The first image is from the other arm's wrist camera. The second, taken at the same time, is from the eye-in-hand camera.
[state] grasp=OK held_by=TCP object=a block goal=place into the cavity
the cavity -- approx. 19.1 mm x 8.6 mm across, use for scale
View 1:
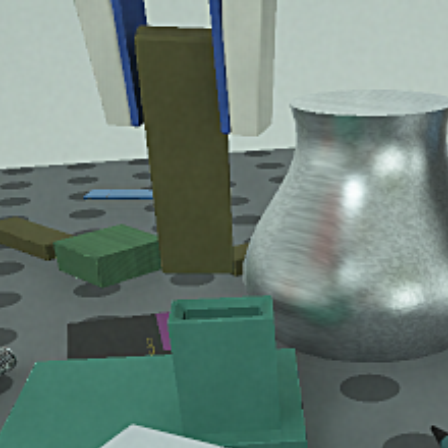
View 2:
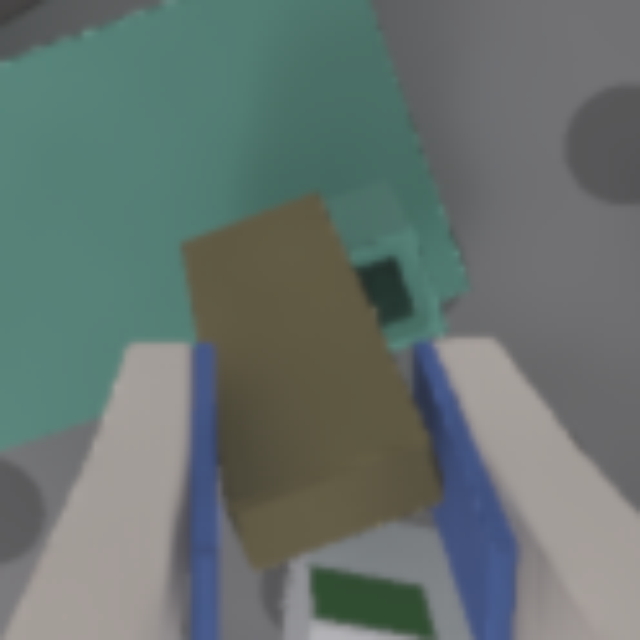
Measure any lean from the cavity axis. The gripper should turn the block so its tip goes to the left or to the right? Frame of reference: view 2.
So the tip goes to the right.
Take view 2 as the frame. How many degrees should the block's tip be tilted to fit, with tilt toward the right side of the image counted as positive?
5°
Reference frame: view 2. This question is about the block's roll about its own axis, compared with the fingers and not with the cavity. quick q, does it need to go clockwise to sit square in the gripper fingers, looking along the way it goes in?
yes
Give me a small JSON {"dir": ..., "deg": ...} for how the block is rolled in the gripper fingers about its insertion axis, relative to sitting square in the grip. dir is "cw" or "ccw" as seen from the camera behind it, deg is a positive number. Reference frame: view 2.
{"dir": "ccw", "deg": 20}
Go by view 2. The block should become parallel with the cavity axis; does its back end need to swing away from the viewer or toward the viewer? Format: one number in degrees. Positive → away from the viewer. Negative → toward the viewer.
-11
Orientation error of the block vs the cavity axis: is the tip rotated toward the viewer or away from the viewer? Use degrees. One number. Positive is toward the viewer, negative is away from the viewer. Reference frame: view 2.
+11
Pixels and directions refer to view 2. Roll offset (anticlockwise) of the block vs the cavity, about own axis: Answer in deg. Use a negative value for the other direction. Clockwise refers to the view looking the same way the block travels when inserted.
0
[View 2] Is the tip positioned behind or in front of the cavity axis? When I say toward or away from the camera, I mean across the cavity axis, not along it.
in front
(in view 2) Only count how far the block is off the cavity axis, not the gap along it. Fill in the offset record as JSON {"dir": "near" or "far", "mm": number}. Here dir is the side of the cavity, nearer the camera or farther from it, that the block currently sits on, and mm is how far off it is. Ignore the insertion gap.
{"dir": "near", "mm": 12.2}
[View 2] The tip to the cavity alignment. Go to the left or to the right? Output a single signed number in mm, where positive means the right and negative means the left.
+8.3
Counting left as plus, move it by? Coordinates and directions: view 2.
-8.3 mm
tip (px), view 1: [198, 267]
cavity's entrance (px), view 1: [221, 308]
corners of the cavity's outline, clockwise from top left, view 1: [183, 303], [260, 299], [261, 312], [180, 316]
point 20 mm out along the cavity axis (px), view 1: [213, 225]
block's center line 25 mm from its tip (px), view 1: [190, 170]
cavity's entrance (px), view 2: [336, 313]
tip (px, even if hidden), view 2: [258, 240]
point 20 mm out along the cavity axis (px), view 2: [348, 366]
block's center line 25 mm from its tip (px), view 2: [289, 339]
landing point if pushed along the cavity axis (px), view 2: [258, 229]
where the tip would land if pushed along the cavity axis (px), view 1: [201, 289]
